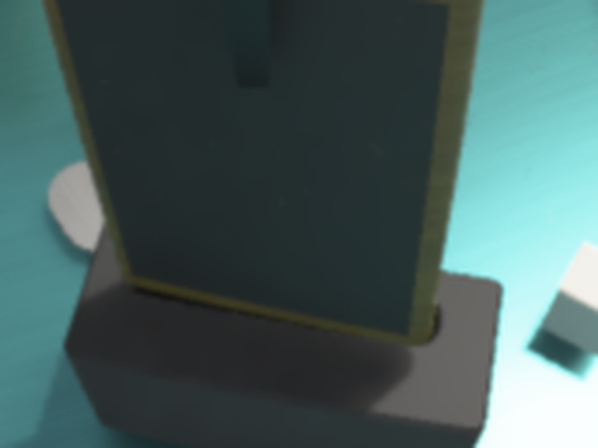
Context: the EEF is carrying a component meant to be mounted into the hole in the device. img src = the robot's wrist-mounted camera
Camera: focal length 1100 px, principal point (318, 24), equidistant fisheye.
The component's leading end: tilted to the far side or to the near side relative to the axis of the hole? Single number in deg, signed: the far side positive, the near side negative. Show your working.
If it were straight, the component would be seen about 25° from end-on
It's seen about 28° from end-on
Its tail end leans 28 - 25 = 3° to the far side, so its leading end points to the near side
Answer: -3
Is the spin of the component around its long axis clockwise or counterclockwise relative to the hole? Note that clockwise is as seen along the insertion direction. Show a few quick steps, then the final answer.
Across its leading end, its midline runs from (129, 268) to (424, 332)
Matched to the hole, that would run from (127, 274) to (425, 326)
So it's rolled about 3° clockwise
Answer: Clockwise
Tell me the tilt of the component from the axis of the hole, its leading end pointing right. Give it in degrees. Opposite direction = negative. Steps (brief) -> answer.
Leading end at (273, 301)
50 mm back along its center line: (261, 160)
If it were straight, that would be at (267, 174)
The difference has a component of 5.6 px left
At about 5.96 px/mm, that's 5.6 / 5.96 = 0.9 mm
Its tail end leans asin(0.9 / 50) = 1° that way, so its leading end points right
Answer: 1
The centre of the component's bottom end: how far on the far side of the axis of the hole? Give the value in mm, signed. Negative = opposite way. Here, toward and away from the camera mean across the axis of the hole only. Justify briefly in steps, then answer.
Leading end at (273, 301), hole at (279, 295)
Gap along the axis ≈ 8.2 mm
Pushed straight in, it lands at (274, 317)
Its miss has a component of 22.1 px to the near side
Scale that way ≈ 4.22 px/mm
Offset = 22.1 / 4.22 = 5.2 mm
Answer: -5.2
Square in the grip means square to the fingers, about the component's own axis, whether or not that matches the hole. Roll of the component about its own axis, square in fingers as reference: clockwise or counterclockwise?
Clockwise
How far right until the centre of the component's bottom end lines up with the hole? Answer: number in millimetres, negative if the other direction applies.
1.3
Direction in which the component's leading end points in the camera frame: [0.01, 0.68, 0.74]
